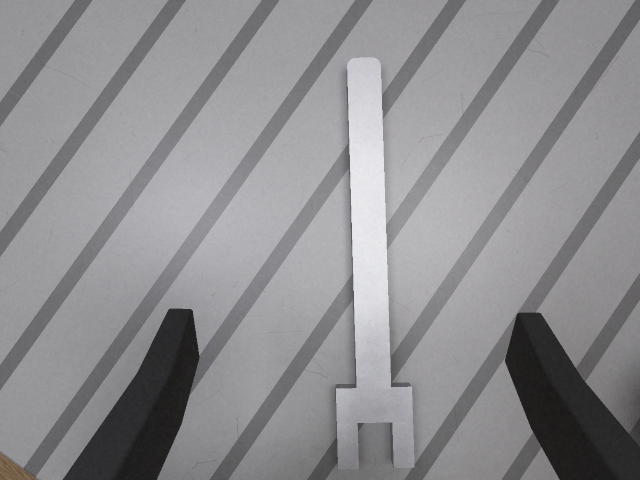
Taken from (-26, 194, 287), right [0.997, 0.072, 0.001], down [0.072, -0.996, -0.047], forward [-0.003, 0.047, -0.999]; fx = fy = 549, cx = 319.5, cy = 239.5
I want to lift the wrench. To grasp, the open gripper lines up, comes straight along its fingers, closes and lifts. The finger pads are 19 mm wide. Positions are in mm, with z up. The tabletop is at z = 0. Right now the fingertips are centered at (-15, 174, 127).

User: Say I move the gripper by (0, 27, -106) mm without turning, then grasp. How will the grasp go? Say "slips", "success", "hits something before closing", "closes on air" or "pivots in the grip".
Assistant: closes on air

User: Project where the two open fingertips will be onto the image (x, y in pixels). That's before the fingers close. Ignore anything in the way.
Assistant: (250, 250) and (438, 252)
